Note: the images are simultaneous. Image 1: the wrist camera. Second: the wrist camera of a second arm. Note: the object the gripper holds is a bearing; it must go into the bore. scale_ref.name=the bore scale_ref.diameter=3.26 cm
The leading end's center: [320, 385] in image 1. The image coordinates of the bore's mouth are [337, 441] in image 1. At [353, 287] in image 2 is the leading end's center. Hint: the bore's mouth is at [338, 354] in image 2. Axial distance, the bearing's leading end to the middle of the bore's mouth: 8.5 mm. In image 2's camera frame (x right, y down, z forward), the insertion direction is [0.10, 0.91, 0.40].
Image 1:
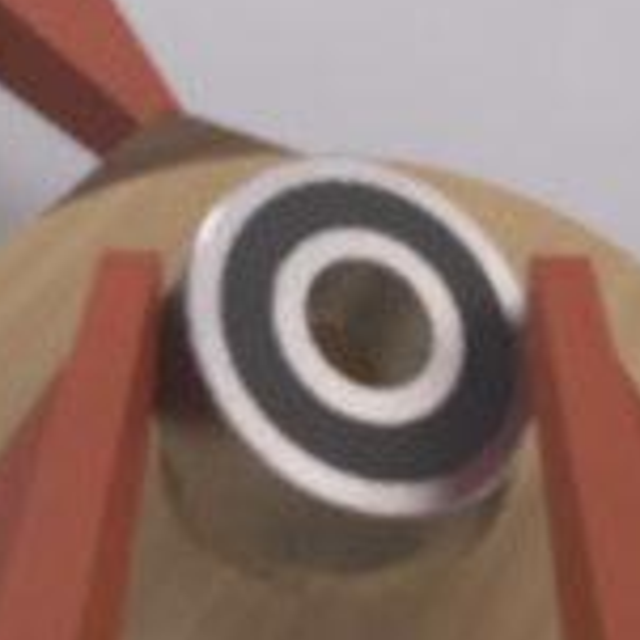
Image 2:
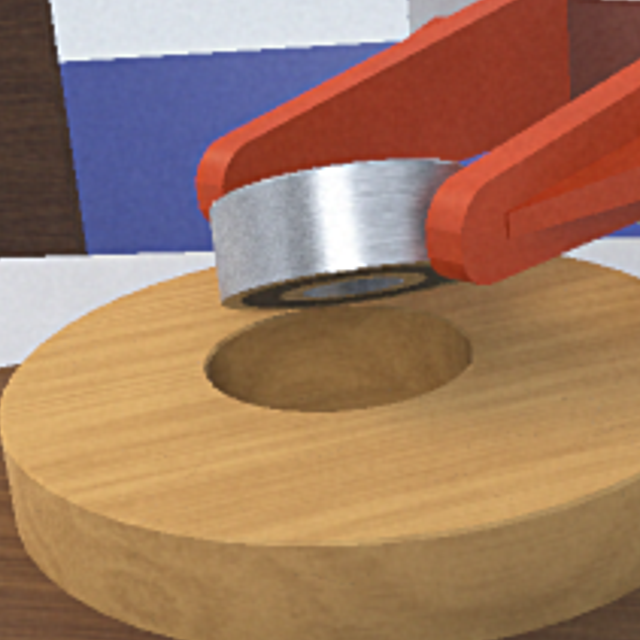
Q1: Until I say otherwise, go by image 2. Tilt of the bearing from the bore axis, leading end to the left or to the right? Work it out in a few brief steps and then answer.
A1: Leading end at [353, 287]
10 mm back along its center line: [342, 206]
If it were straight, that would be at [347, 208]
The difference has a component of 4.6 px to the left
At about 8.35 px/mm, that's 4.6 / 8.35 = 0.6 mm
Its top leans asin(0.6 / 10) = 3° that way, so its leading end points to the right
=> Right

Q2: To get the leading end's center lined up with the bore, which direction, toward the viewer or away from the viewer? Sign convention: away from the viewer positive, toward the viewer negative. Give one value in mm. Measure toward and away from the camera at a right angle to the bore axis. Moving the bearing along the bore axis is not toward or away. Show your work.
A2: Image 2: leading end at [353, 287], bore at [338, 354]
Image 1: leading end at [320, 385], bore at [337, 441]
Let g be the gap along the axis, d the offset away from image 2's camera, and s the offset to the right in image 2
s ≈ 2.4 mm
In image 2 it looks 7.9 mm out along the axis: 0.92 g + 0.39 d = 7.9
In image 1 it looks 4.6 mm out along the axis: 0.71 g - 0.52 d - 0.48 s = 4.6
Solving: g = 8.4 mm, d = 0.4 mm
=> -0.4

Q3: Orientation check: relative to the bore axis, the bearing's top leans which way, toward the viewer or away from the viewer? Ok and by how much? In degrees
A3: Away, 28°
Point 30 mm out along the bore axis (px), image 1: [339, 172]
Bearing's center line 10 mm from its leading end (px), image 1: [362, 331]
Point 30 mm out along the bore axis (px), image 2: [319, 115]
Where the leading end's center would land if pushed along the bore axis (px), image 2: [357, 351]
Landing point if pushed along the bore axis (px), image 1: [320, 457]
